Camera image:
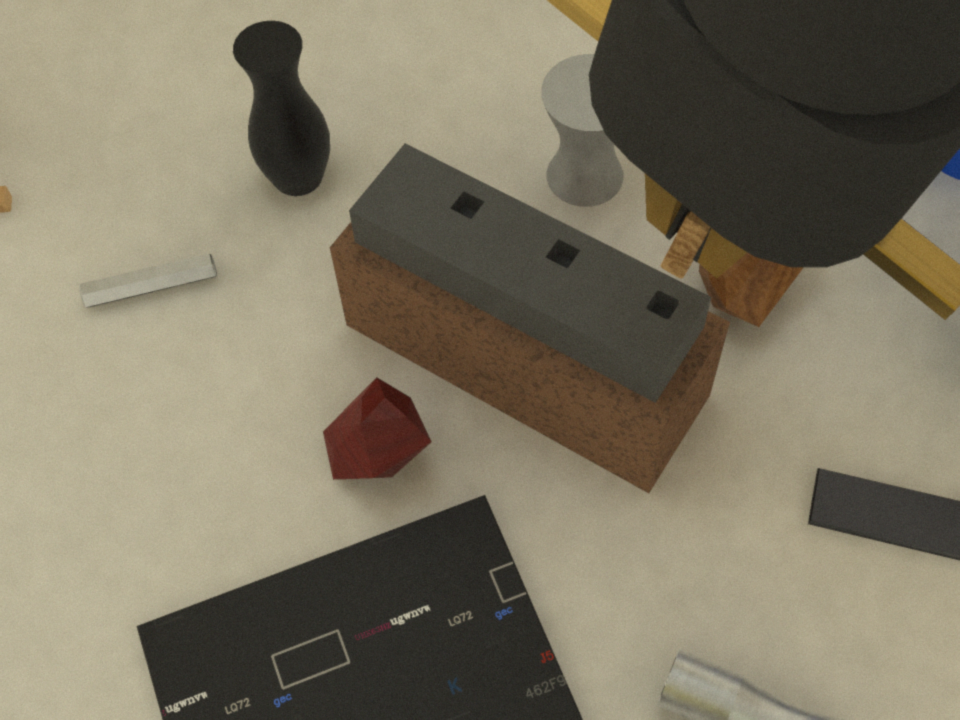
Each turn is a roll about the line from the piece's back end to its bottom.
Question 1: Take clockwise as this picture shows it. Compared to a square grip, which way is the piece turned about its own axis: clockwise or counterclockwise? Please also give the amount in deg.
Counterclockwise, 12 degrees
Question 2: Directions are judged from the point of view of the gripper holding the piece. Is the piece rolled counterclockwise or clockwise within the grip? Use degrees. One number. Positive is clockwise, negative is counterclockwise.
-12
